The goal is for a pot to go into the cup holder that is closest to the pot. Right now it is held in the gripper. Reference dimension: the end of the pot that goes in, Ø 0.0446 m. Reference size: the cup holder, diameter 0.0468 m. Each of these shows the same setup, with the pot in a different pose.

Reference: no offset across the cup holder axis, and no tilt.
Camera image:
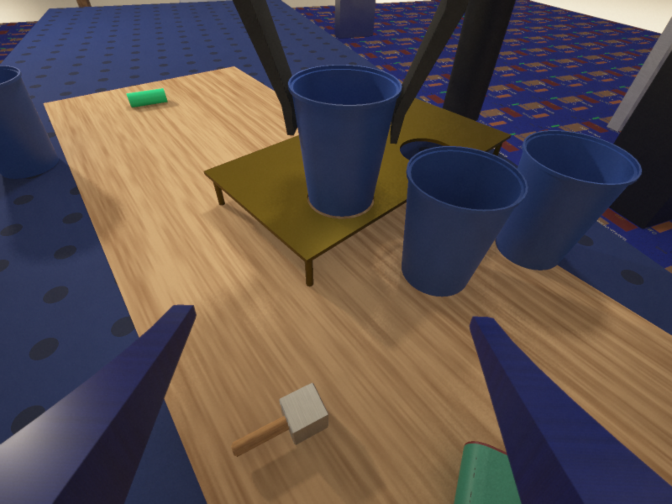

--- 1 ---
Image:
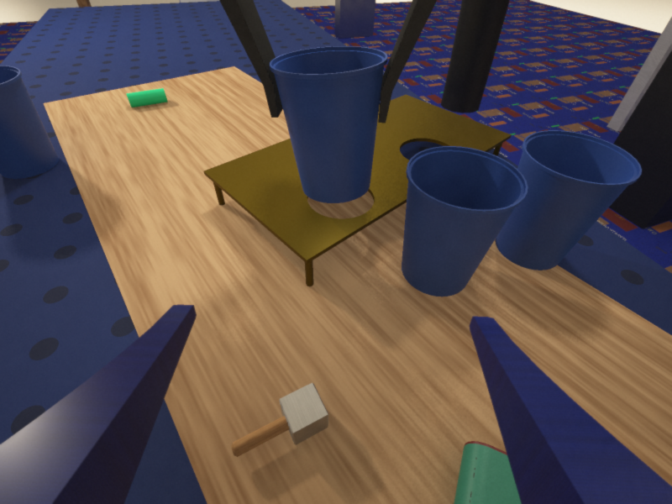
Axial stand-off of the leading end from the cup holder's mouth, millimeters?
12.8 mm
